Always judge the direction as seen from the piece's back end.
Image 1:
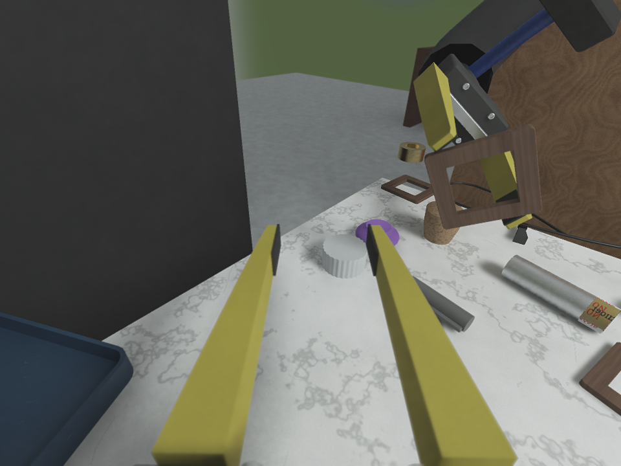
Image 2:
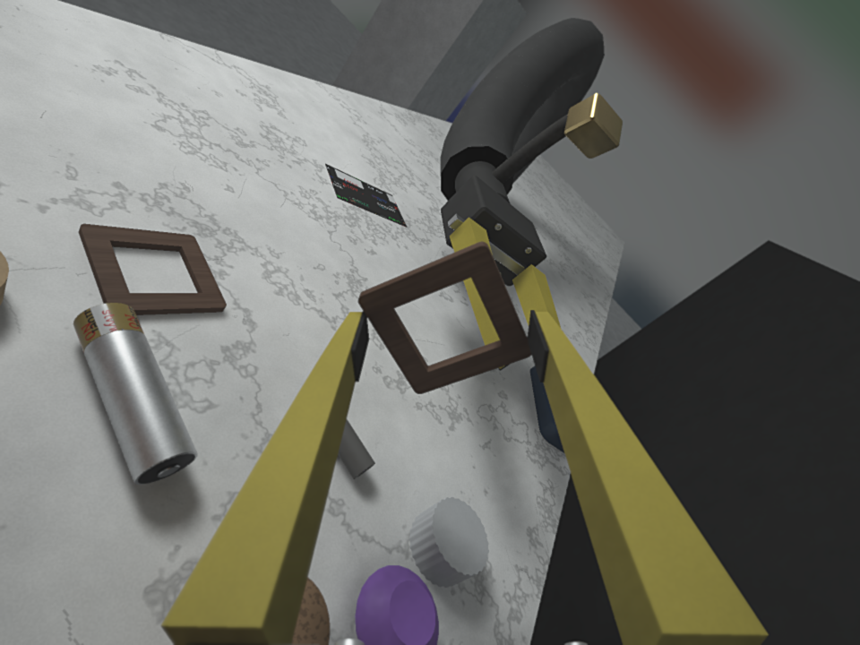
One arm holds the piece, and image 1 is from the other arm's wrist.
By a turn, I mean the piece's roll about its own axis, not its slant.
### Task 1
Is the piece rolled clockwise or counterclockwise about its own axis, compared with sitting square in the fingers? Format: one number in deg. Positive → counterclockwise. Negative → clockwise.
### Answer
25
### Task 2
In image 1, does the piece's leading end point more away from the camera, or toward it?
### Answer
toward
